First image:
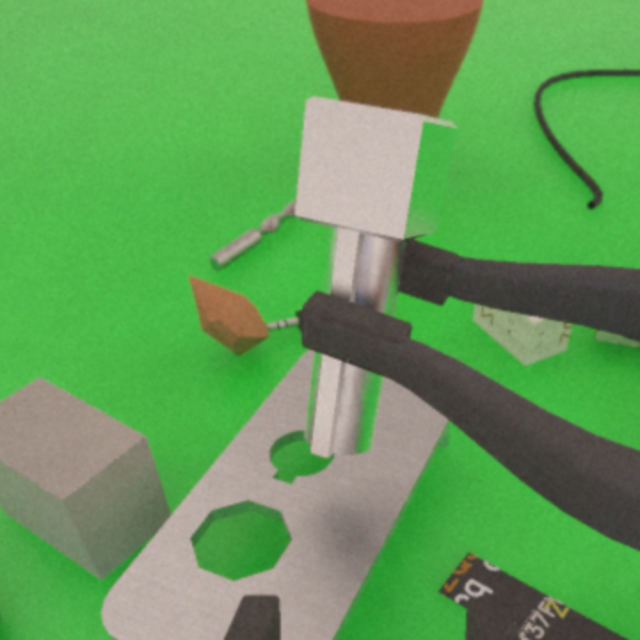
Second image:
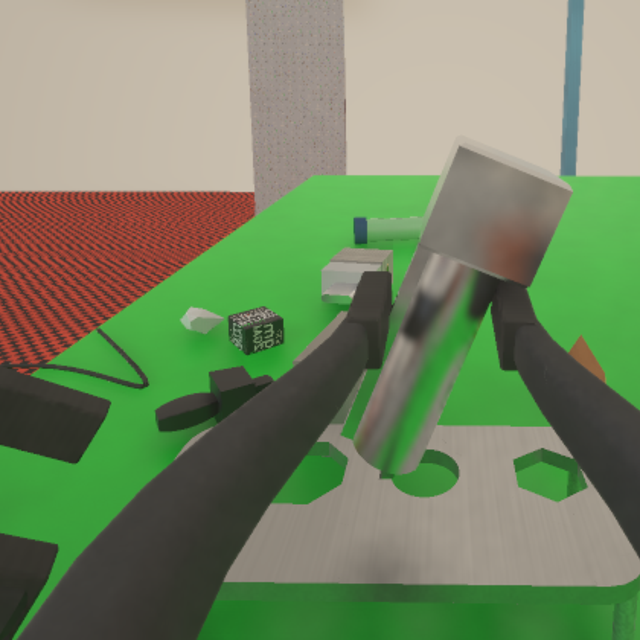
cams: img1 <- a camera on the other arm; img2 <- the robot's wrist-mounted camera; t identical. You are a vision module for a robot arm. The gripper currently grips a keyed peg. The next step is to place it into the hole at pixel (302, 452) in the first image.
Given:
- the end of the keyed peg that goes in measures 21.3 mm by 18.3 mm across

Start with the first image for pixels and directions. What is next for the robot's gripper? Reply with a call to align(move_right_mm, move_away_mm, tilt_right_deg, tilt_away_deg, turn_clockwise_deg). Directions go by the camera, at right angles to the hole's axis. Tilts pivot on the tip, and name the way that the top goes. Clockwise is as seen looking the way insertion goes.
align(-10.7, 16.3, -10, -19, 0)
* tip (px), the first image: (338, 439)
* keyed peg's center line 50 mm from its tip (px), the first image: (366, 248)
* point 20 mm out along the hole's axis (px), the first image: (297, 403)
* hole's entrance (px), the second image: (424, 471)
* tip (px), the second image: (386, 446)
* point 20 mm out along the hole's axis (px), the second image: (425, 408)
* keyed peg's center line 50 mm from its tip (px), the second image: (462, 269)
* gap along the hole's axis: 20.4 mm
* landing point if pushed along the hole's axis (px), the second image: (387, 517)
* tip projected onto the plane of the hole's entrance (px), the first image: (340, 489)
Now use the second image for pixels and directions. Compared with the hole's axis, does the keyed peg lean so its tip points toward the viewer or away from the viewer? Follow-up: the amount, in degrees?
away, 2 degrees
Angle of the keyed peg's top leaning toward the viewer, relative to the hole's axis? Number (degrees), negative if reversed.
2
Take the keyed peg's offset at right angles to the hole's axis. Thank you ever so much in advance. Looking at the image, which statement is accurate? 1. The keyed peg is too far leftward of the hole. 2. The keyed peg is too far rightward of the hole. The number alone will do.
1
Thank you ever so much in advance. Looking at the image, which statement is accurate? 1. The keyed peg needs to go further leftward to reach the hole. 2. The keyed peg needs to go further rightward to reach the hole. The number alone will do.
2
